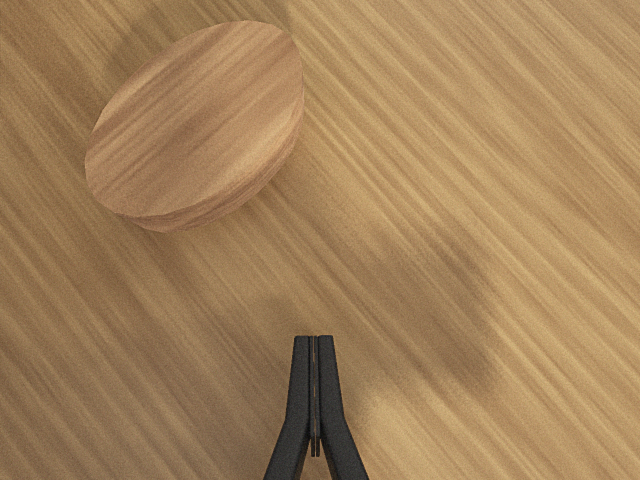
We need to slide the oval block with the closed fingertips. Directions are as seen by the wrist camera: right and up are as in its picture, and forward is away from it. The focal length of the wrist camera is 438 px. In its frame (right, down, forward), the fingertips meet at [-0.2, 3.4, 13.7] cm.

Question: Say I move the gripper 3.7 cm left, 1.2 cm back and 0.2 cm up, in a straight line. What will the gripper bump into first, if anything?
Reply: Nothing
